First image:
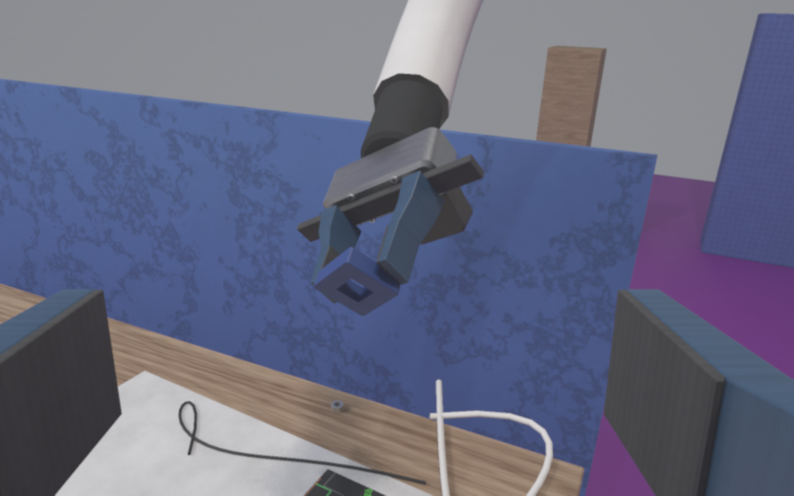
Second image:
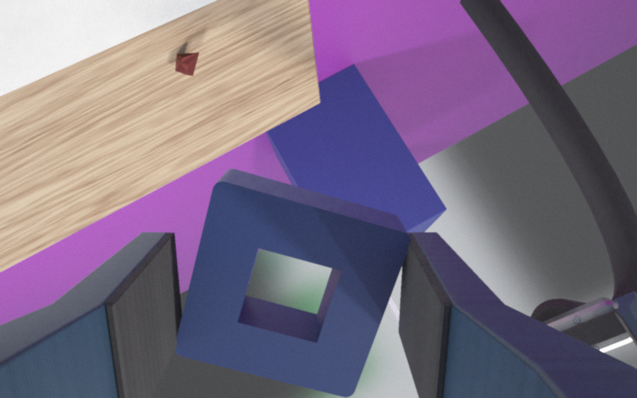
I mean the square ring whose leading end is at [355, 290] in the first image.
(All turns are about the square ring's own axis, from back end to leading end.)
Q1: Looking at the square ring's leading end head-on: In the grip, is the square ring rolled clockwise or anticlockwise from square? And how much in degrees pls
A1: Anticlockwise, 16°
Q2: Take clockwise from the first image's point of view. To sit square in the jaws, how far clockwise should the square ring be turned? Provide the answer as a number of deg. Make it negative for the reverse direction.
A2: 16
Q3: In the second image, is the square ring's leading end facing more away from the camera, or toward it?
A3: Away
